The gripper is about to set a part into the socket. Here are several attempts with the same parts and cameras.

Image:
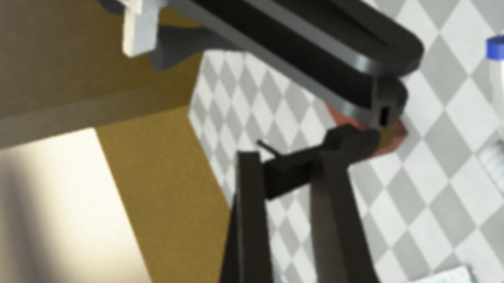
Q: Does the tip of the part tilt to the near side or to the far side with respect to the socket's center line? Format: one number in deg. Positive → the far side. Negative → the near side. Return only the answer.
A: 20.4
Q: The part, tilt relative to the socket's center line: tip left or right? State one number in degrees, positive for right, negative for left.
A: 27.0
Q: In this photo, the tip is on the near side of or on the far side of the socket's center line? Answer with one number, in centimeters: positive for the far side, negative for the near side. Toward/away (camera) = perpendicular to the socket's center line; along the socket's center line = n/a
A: 0.29
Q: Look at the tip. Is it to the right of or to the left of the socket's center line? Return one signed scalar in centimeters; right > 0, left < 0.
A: 0.23

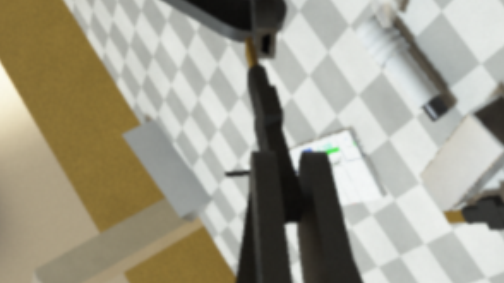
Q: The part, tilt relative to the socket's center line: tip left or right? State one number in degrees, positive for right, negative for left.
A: -6.8
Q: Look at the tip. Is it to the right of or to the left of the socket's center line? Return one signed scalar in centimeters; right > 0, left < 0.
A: -0.46

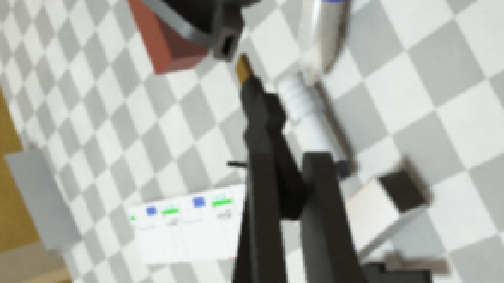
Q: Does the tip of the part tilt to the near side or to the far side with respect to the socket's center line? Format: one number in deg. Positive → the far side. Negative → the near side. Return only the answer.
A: 0.4
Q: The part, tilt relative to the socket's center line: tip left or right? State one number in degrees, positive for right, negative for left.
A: -9.4
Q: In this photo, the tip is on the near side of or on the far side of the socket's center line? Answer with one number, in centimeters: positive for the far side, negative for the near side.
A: 0.28
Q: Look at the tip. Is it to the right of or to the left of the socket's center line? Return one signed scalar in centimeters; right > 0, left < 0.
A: 0.31

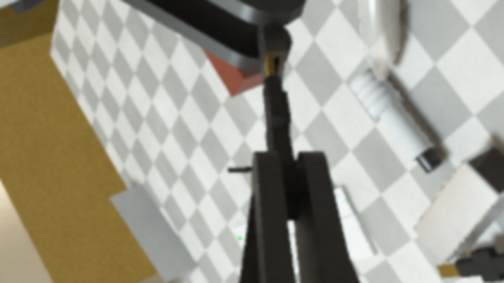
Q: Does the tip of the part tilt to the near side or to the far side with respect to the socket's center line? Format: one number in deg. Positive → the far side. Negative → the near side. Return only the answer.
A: 0.2
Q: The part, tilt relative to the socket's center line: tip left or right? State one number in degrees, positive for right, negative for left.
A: -0.4
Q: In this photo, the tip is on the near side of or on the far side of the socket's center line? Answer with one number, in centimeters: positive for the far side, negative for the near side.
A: -0.25
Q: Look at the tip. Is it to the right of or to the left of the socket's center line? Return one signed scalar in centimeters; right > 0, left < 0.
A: -0.13

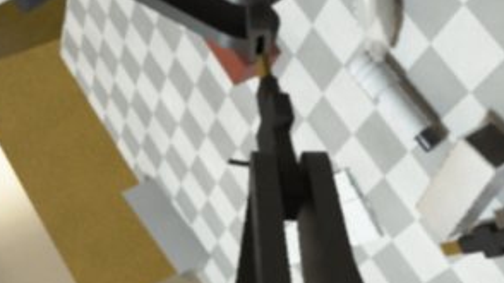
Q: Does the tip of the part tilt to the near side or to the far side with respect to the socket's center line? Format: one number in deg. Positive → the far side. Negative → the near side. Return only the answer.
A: 0.0
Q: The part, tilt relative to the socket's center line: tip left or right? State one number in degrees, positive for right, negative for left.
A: -2.5
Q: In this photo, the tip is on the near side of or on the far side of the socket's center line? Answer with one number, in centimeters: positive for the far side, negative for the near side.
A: -0.03
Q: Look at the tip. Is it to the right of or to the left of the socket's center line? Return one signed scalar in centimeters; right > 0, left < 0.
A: -0.01

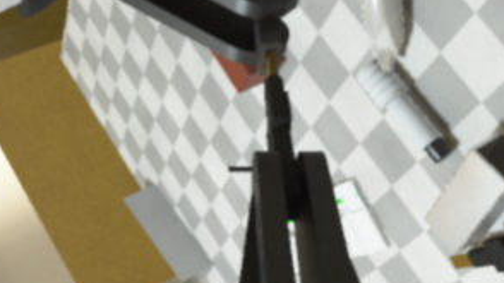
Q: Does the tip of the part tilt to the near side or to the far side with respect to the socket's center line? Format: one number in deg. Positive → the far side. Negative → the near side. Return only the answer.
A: 0.0
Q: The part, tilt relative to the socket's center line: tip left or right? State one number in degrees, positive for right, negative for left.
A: 0.0
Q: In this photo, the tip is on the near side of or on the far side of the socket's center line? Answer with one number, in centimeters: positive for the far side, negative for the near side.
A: 0.00
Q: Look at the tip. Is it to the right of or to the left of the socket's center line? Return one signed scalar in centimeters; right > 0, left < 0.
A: 0.00

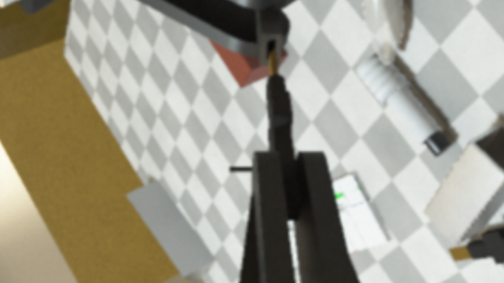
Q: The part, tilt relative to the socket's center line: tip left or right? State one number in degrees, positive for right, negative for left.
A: 0.5
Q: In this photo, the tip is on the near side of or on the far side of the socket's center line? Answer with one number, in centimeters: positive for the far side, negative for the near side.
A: 0.01
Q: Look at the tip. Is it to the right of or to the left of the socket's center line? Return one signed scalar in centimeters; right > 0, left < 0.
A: 0.00

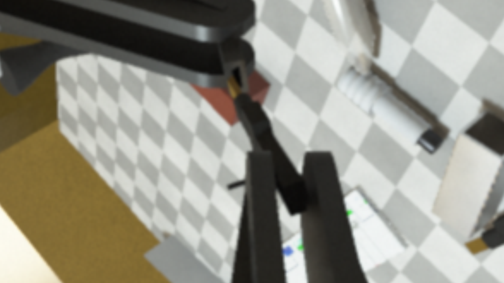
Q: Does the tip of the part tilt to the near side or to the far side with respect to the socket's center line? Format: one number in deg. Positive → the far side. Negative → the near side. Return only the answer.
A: 3.5
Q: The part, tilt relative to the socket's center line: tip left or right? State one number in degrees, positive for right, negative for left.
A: -7.5
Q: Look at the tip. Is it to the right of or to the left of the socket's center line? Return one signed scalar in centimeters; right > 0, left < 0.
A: -0.19
